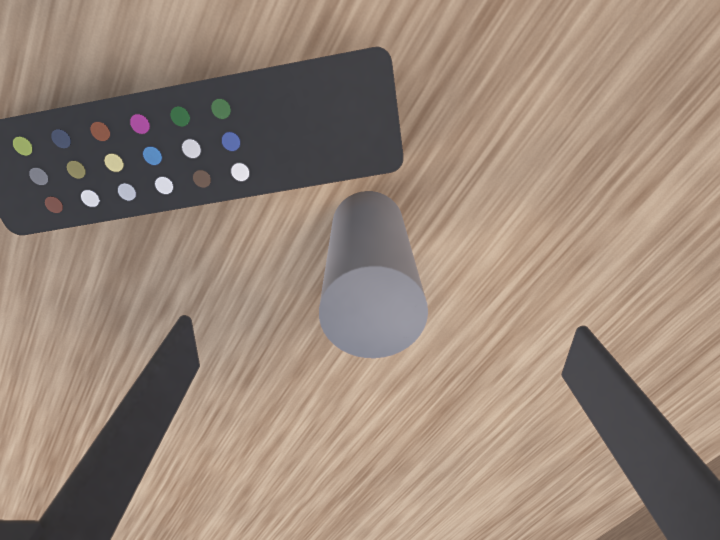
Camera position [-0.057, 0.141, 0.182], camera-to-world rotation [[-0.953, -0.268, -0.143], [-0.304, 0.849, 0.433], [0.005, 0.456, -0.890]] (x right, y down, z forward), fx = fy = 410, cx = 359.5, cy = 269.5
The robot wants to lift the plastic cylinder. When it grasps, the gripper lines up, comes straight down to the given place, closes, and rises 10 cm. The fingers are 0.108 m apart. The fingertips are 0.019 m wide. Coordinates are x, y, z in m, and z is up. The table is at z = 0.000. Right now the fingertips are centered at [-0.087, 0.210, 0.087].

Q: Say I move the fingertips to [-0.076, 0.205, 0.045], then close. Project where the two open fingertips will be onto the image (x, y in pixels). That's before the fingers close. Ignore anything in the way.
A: [209, 256] and [499, 264]

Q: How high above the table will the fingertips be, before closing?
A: 0.045 m

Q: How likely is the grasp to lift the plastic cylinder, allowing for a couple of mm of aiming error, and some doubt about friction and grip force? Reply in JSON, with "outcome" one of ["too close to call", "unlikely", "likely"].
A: {"outcome": "likely"}
